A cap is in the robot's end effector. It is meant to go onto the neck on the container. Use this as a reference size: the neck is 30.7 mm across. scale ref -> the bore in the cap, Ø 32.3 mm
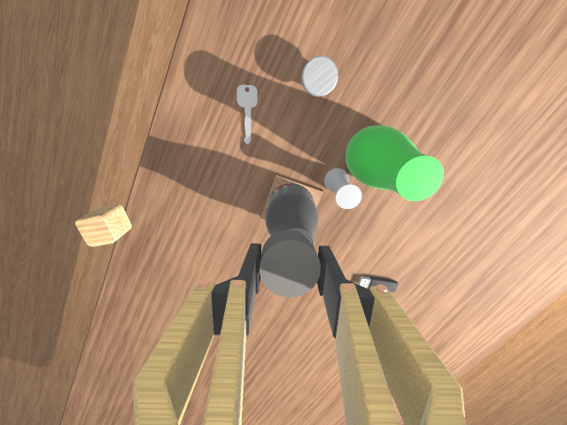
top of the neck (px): (294, 246)
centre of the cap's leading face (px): (288, 255)
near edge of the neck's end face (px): (293, 228)
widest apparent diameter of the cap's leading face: 53 px
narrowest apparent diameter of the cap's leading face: 50 px
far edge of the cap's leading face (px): (290, 279)
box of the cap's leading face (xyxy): [261, 229, 314, 279]
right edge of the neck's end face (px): (313, 245)
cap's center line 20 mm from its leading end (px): (290, 267)
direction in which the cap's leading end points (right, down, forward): [-0.03, -0.21, 0.98]
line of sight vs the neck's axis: 31°
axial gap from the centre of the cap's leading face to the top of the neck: 16.2 mm
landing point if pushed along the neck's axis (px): (287, 243)

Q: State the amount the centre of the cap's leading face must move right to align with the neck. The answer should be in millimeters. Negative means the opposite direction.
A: 4.3

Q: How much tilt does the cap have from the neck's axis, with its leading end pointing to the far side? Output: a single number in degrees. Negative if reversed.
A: 11

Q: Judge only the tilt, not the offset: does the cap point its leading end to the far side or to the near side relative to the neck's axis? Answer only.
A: far side

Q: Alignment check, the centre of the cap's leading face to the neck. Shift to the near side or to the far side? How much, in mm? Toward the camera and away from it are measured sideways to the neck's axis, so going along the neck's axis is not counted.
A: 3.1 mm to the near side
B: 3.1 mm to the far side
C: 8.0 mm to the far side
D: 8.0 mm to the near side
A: B
